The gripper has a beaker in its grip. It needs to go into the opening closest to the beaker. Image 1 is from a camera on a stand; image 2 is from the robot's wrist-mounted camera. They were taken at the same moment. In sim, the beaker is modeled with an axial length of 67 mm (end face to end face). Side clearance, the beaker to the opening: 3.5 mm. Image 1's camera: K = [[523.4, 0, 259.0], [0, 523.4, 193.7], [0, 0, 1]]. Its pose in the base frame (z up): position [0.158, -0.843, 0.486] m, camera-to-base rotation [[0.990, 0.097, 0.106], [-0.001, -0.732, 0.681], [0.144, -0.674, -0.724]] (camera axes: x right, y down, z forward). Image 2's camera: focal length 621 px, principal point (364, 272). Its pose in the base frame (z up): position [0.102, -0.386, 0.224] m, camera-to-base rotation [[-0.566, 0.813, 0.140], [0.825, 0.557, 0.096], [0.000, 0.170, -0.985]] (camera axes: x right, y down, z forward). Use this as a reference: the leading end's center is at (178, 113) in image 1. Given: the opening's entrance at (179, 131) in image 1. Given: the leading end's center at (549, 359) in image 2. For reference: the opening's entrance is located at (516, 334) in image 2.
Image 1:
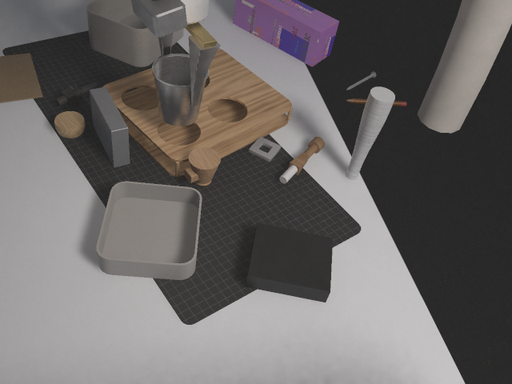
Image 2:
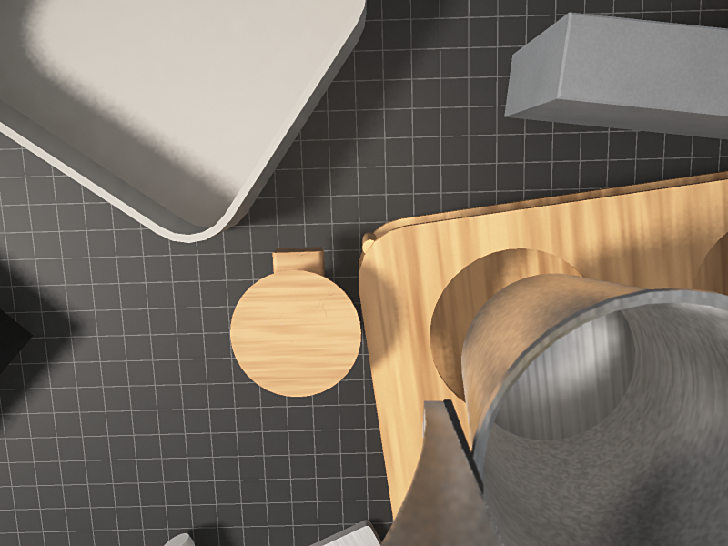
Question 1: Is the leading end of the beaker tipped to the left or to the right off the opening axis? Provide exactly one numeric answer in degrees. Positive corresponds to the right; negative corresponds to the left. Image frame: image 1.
0.0
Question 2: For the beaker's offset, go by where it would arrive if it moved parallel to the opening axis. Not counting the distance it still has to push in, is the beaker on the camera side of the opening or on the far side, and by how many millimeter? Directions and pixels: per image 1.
On the far side, 2.0 mm.
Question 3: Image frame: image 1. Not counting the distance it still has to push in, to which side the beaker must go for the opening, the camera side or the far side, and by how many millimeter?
To the camera side, 2.0 mm.
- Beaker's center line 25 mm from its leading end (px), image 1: (179, 98)
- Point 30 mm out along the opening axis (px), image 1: (180, 113)
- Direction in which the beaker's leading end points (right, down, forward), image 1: [-0.14, 0.67, 0.72]
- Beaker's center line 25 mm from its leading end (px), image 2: (579, 391)
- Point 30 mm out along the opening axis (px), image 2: (543, 364)
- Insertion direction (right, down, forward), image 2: [0.00, -0.17, 0.99]
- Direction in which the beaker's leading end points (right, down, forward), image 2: [0.00, -0.17, 0.99]
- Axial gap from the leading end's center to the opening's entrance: 0.0269 m
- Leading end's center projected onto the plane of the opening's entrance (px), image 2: (524, 334)
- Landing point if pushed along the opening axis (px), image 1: (178, 129)
